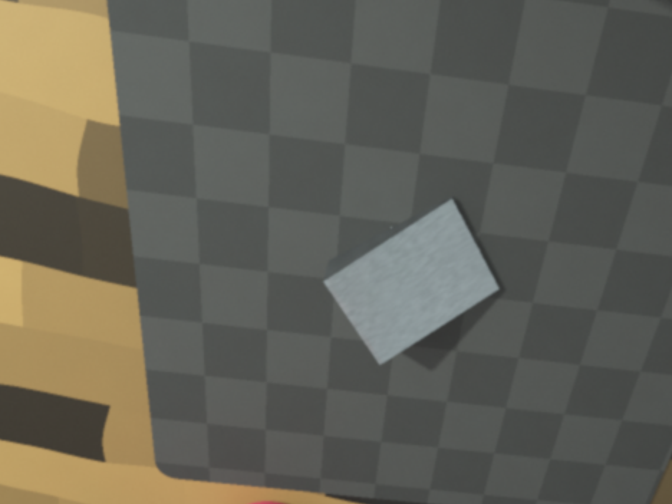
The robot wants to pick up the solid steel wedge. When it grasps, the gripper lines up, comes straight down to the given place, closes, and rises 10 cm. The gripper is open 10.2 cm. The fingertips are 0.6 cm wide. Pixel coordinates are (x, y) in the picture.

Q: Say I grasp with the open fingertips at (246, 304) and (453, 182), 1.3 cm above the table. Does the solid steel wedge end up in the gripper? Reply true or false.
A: false
